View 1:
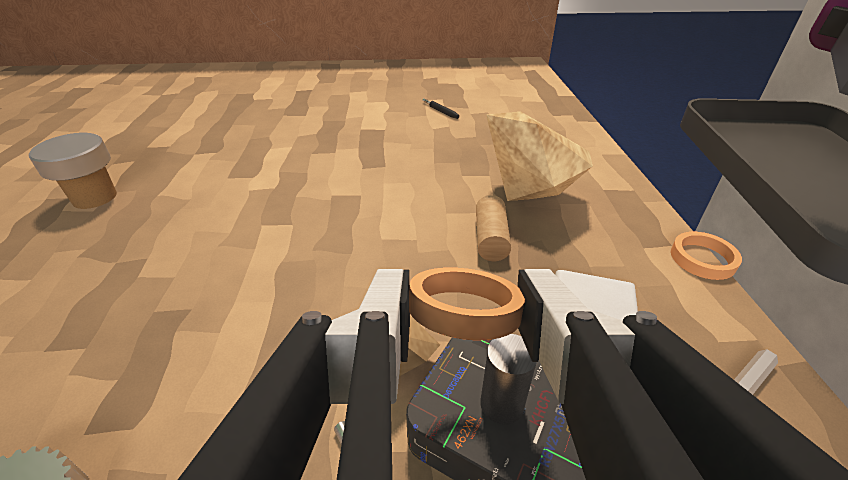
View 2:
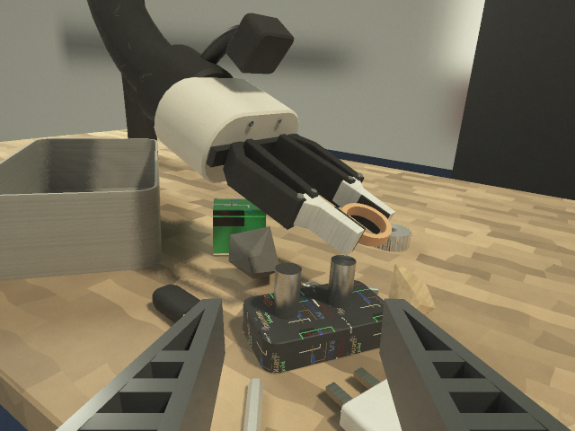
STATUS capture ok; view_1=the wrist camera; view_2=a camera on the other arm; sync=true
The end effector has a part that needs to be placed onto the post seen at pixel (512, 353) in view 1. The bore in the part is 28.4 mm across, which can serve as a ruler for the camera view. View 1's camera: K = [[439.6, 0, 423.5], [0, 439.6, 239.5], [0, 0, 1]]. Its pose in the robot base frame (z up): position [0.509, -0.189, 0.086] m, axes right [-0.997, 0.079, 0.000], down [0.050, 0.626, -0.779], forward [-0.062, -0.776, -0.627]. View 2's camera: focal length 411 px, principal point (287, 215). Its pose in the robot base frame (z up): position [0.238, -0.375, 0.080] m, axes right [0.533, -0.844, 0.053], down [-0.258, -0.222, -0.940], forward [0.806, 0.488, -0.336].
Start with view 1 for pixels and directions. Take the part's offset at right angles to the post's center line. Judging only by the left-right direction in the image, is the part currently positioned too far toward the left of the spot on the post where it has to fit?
Yes
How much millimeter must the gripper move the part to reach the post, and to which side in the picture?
18 mm to the right
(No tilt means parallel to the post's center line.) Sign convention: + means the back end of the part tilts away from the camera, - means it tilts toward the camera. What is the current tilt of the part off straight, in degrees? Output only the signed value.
+22
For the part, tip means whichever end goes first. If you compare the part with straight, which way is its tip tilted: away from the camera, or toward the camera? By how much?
Toward the camera, 22 degrees
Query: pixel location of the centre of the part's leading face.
(463, 311)
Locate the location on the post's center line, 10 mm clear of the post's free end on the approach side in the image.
(516, 334)
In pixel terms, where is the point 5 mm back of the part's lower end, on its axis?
(465, 297)
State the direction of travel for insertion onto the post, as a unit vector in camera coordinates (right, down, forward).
[0.00, 0.78, 0.63]
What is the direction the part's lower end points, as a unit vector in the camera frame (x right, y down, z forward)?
[-0.09, 0.95, 0.30]
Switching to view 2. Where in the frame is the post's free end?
(343, 260)
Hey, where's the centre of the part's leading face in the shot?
(362, 228)
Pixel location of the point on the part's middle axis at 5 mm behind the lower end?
(365, 223)
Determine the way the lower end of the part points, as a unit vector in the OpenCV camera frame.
[-0.28, 0.76, 0.58]
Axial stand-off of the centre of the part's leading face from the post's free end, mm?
18 mm
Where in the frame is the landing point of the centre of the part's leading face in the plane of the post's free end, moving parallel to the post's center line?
(359, 253)
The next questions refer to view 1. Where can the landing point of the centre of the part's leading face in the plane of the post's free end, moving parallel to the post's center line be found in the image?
(460, 347)
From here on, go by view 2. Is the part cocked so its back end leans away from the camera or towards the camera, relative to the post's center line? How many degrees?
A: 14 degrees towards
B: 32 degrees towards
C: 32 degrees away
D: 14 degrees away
A
